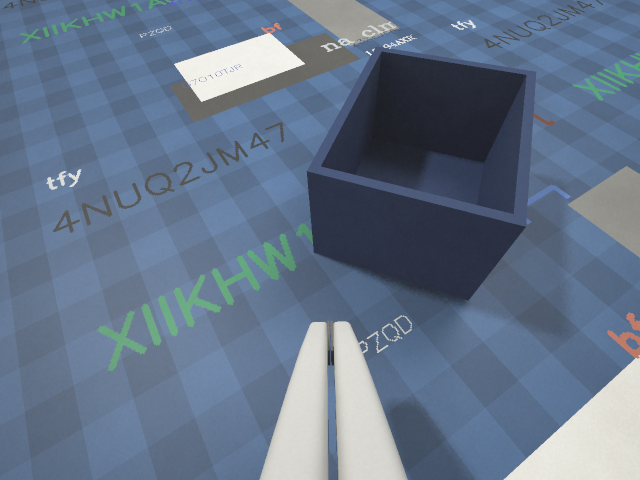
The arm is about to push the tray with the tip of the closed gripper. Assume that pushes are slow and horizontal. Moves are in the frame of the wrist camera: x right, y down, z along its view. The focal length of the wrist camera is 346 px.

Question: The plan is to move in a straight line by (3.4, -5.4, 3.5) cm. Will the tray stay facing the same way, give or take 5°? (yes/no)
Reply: yes
